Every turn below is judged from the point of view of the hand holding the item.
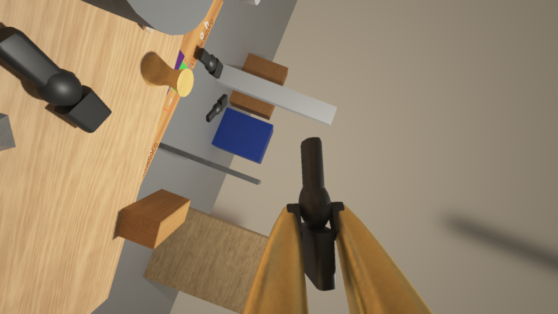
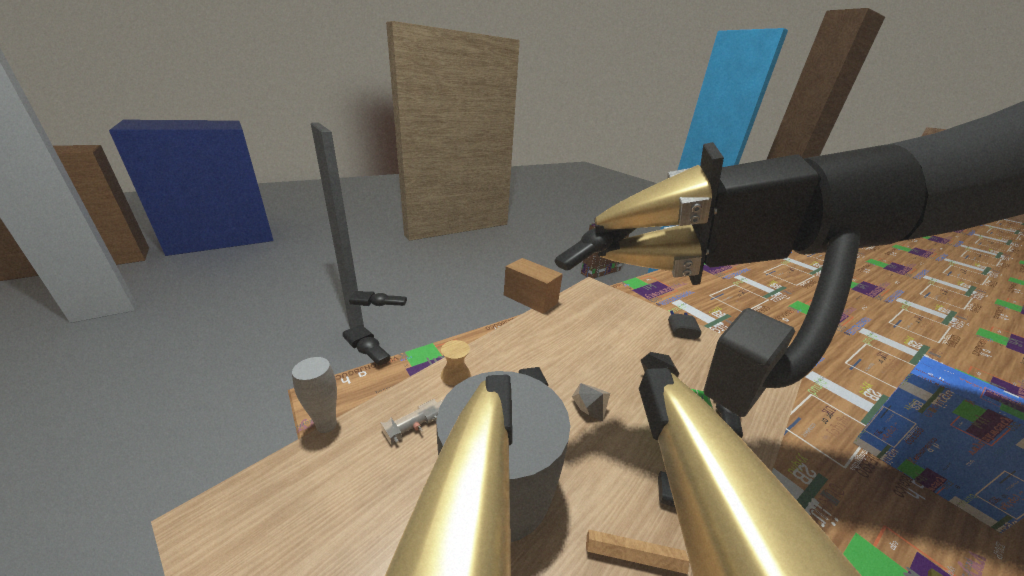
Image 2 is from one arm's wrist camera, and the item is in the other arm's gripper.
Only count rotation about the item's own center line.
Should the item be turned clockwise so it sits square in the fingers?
no
